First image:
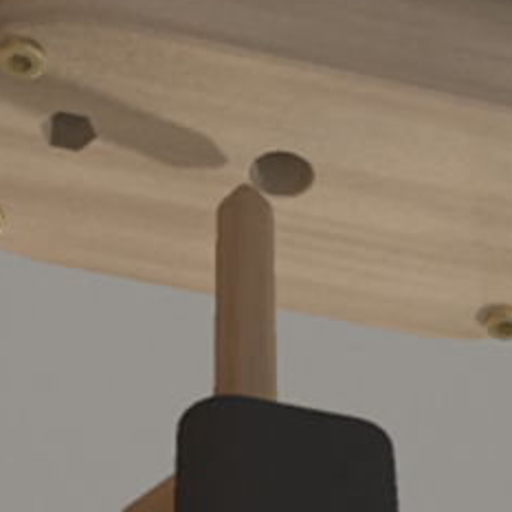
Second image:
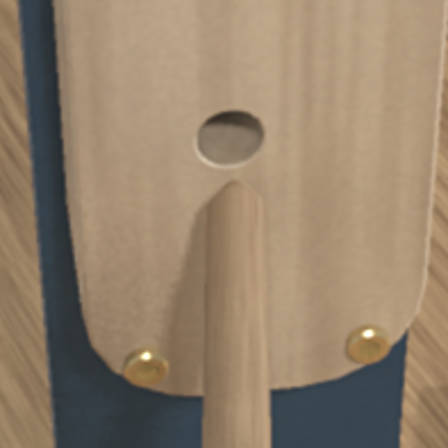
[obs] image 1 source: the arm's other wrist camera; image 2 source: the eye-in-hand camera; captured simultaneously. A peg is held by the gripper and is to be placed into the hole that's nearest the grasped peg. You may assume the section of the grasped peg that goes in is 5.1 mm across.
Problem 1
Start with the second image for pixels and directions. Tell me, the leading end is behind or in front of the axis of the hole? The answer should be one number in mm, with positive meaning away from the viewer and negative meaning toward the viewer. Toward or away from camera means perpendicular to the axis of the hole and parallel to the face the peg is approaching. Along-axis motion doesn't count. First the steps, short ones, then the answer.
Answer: The second image: leading end at (236, 189), hole at (230, 139)
The first image: leading end at (245, 192), hole at (280, 175)
Let g be the gap along the axis, d the offset away from the second image's camera, and s the offset to the right in the second image
s ≈ -0.5 mm
In the second image it looks 4.2 mm out along the axis: 0.61 g + 0.79 d = 4.2
In the first image it looks -3.1 mm across the axis (right is positive): -1.0 d - 0.06 s = -3.1
Solving: g = 2.8 mm, d = 3.1 mm
So: 3.1

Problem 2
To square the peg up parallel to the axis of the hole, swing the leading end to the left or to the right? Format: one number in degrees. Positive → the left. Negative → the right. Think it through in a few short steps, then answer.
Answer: Leading end at (236, 189)
20 mm back along its center line: (236, 346)
If it were straight, that would be at (274, 344)
The difference has a component of 37.1 px to the left
At about 12.68 px/mm, that's 37.1 / 12.68 = 2.9 mm
Its back end leans asin(2.9 / 20) = 8° that way, so its leading end points to the right
So: 8
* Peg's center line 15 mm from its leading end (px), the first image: (245, 304)
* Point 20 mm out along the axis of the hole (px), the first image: (275, 347)
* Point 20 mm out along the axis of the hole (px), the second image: (267, 289)
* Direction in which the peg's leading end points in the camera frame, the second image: [0.00, -0.66, 0.75]
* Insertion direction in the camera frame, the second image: [-0.15, -0.65, 0.75]
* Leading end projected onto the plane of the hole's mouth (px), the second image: (231, 168)
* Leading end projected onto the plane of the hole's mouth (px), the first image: (246, 169)

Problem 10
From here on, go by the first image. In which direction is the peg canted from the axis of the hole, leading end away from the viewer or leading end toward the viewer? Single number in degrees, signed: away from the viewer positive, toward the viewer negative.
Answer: 8

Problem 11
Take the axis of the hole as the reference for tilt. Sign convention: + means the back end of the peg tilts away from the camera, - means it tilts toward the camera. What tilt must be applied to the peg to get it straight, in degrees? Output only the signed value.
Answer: +8
